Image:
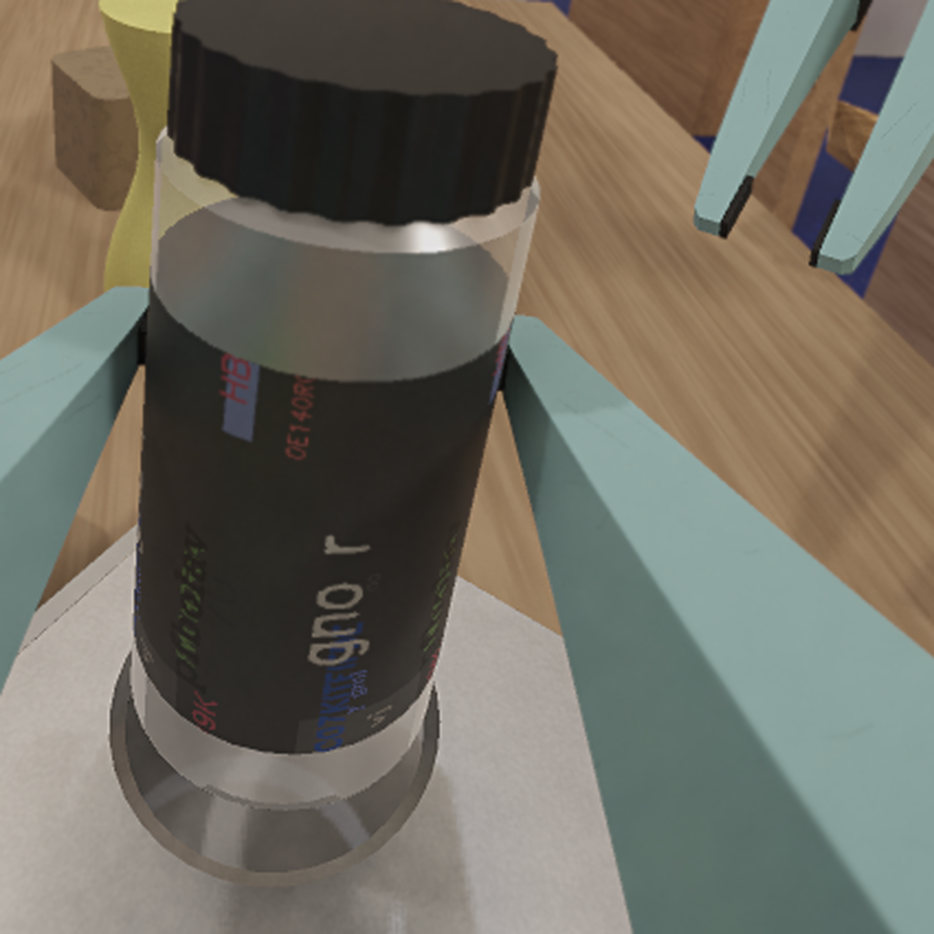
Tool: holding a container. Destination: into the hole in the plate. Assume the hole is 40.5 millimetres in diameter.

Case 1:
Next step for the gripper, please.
Tilt the container's top 4° towards the camera, pivoting on its bottom. Then slide it straight in.
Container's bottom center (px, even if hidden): [281, 669]
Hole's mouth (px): [277, 702]
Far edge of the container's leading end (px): [291, 566]
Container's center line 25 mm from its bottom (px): [300, 526]
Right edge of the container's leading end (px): [412, 682]
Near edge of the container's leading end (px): [269, 803]
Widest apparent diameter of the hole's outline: 300 px
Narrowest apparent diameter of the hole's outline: 288 px
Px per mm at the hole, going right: 7.4
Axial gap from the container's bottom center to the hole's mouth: 6 mm
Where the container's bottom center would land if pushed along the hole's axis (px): [278, 700]
